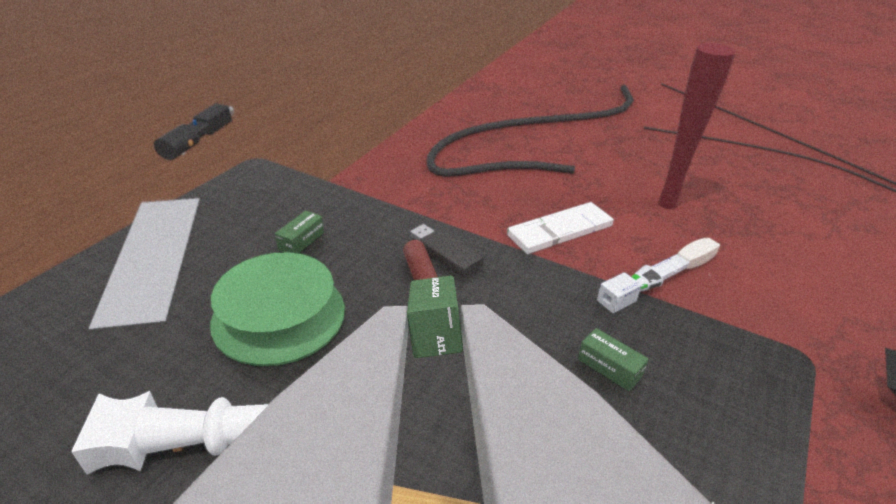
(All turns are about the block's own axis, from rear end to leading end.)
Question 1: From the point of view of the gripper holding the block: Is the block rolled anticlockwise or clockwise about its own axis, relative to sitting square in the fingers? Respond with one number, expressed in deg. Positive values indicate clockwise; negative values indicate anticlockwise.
-7
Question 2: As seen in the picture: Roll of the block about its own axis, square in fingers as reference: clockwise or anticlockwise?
Anticlockwise
